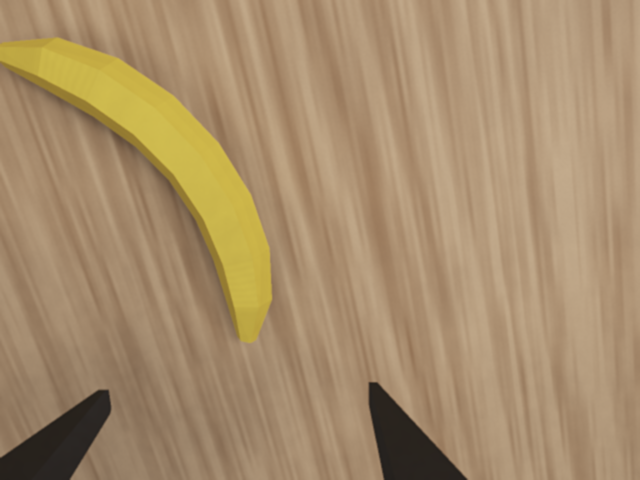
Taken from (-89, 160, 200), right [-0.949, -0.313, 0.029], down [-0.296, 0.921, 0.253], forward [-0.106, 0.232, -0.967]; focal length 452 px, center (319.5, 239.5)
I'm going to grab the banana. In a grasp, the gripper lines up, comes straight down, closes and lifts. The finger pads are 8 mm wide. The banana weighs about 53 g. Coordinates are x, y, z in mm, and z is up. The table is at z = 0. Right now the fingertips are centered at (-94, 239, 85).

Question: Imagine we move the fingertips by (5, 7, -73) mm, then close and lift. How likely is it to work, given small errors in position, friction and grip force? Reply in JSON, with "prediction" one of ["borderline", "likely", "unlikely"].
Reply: {"prediction": "borderline"}
